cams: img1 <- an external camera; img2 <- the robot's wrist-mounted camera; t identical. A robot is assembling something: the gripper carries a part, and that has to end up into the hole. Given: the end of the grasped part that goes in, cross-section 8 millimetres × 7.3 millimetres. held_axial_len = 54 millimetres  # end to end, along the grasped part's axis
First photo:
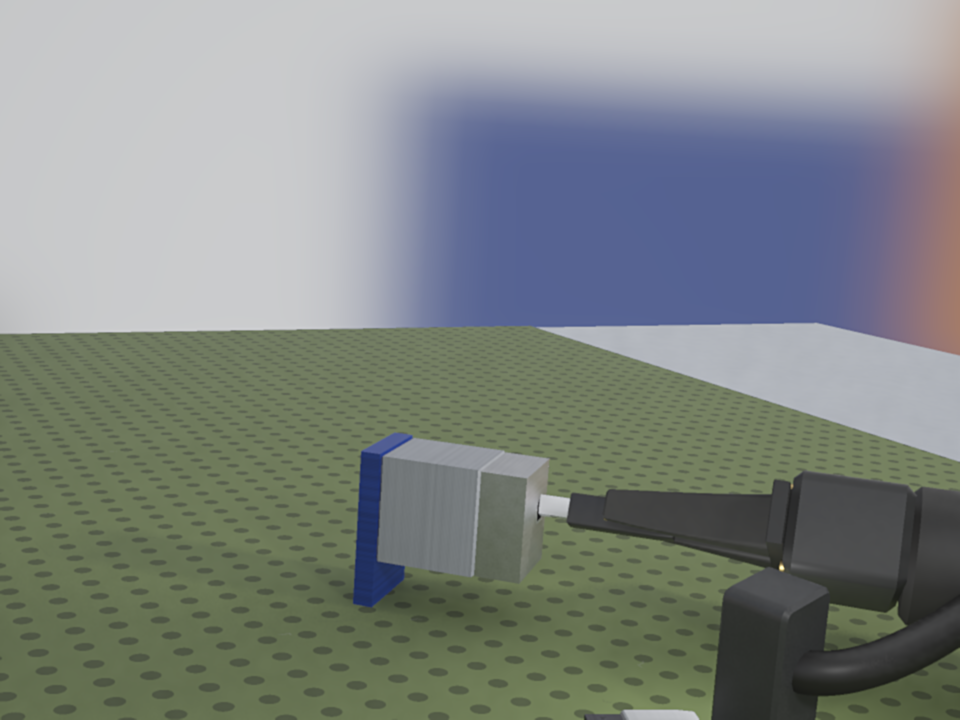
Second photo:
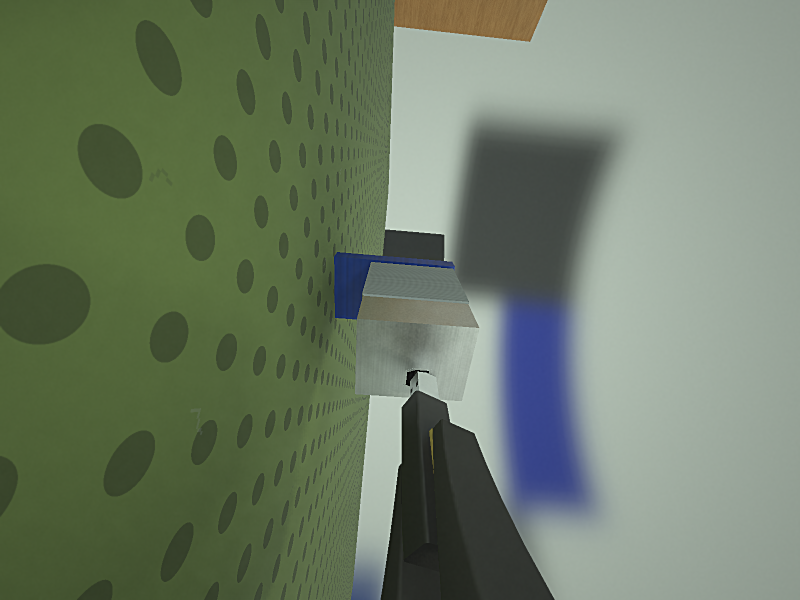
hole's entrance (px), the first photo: (539, 509)
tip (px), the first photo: (540, 505)
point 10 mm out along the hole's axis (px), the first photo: (564, 513)
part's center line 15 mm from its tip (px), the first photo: (577, 510)
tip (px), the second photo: (421, 379)
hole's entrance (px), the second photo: (417, 379)
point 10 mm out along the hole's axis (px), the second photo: (418, 399)
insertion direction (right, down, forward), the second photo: [0.00, -0.44, 0.90]
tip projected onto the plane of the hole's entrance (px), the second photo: (421, 379)
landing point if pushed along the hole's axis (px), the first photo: (540, 505)
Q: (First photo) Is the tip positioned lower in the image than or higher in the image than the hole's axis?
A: higher
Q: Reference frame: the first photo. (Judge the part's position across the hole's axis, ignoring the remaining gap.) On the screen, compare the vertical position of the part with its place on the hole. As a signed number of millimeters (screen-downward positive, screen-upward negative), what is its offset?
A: -1.8 mm
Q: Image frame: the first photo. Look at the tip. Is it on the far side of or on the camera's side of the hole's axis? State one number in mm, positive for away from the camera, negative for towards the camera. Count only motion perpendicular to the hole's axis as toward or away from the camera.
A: -0.5
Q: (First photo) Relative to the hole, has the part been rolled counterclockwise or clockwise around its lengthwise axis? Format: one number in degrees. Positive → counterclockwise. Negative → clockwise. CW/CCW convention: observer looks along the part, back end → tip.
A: -26
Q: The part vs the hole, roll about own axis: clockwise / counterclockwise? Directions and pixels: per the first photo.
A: clockwise
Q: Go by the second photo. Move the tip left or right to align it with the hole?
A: left
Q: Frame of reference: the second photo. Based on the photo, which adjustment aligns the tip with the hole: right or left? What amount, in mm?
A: 1.8 mm left
